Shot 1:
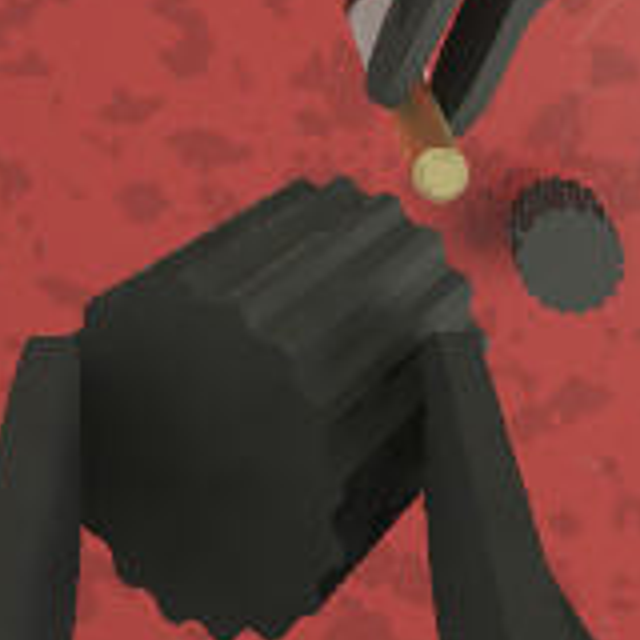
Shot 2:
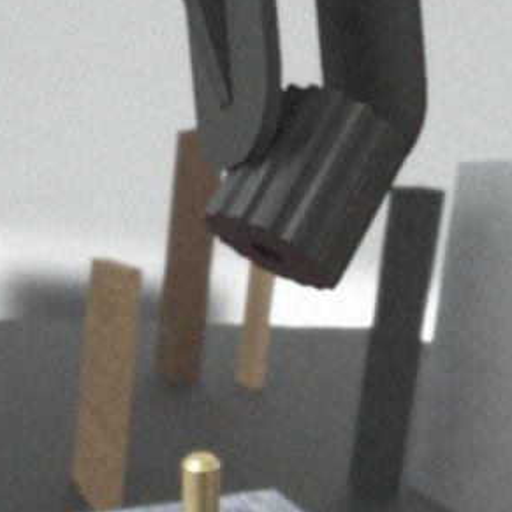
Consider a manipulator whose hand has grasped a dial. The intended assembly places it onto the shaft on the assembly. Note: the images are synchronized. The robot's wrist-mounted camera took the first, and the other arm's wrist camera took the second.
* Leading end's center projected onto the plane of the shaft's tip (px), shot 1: [327, 185]
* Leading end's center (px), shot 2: [267, 253]
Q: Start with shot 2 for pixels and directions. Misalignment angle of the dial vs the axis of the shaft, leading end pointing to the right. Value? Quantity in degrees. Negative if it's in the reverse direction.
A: -28
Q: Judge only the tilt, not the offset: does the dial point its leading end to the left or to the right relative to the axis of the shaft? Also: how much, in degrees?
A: 28° left
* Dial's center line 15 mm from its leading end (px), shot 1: [236, 418]
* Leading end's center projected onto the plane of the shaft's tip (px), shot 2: [265, 443]
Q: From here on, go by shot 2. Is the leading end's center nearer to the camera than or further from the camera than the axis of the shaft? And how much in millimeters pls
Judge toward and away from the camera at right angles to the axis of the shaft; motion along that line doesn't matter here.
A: 5.7 mm further
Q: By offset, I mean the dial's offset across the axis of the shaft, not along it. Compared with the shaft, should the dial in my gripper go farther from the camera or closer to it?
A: It should go closer to the camera.
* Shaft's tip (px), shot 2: [201, 457]
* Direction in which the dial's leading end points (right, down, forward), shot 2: [-0.49, 0.86, -0.13]
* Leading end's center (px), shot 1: [351, 323]
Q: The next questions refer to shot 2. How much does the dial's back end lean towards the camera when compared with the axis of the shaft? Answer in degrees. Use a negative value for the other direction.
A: -18
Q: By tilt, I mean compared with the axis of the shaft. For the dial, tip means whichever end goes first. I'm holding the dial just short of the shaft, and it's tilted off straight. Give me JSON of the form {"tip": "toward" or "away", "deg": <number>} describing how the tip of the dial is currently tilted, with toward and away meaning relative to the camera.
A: {"tip": "toward", "deg": 18}
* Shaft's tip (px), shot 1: [441, 178]
